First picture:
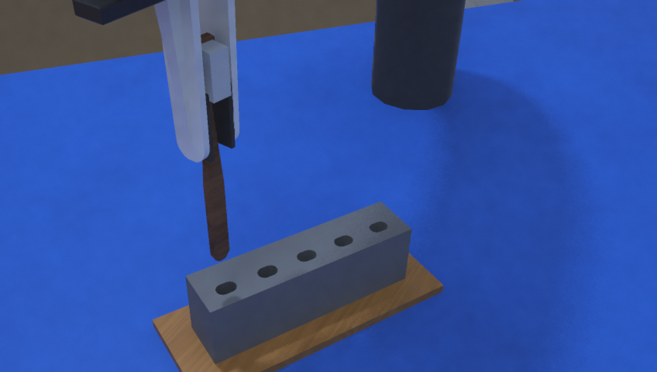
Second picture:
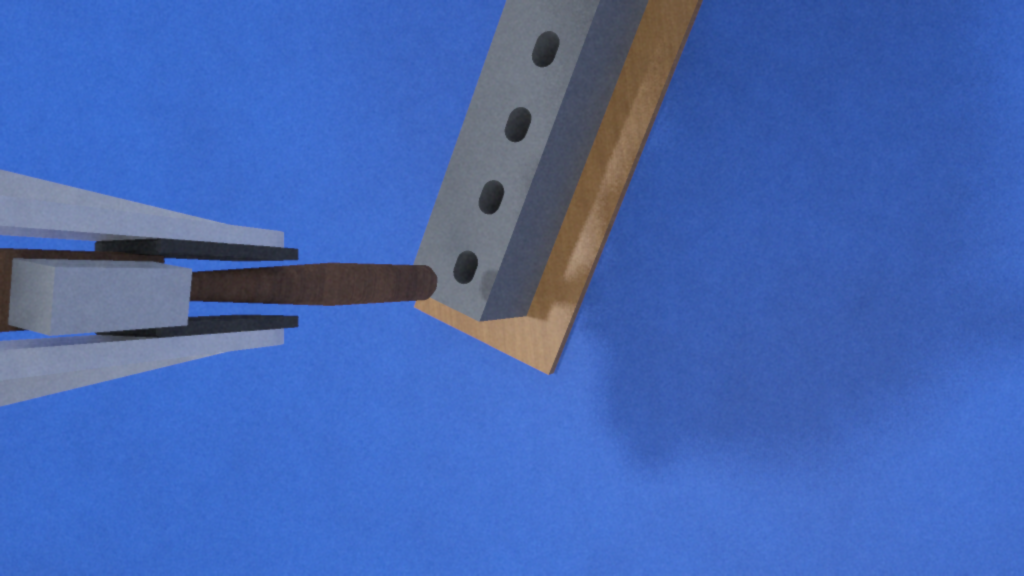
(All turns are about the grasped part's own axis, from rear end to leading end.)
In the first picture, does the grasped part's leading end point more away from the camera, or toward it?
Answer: away
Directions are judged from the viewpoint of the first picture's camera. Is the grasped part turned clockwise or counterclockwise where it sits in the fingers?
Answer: clockwise
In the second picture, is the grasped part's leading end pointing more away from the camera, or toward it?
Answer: away
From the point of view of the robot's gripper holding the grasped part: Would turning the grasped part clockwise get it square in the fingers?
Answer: no
